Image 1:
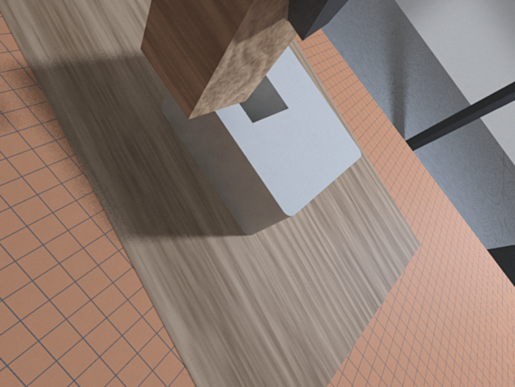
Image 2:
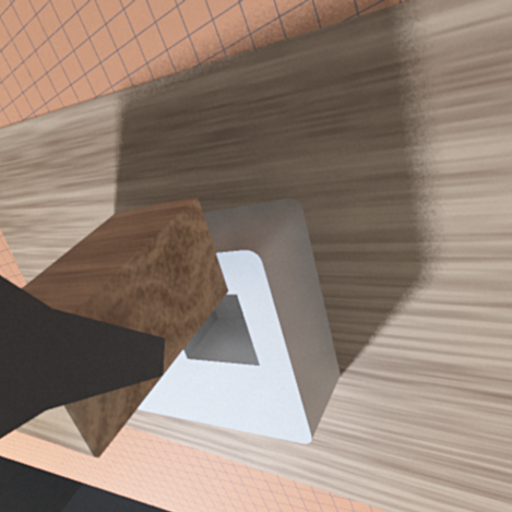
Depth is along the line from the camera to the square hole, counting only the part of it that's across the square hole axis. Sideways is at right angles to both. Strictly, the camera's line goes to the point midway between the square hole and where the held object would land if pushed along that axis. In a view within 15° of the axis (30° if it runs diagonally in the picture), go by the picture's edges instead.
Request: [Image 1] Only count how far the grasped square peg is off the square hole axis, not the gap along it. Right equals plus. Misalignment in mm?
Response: -22.4 mm
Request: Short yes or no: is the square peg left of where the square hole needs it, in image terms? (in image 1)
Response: Yes
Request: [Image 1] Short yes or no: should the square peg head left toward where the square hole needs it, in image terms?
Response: No
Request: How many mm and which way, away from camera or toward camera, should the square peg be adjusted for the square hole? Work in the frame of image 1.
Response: 30.3 mm away from the camera.
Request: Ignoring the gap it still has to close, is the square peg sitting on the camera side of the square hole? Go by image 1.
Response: Yes
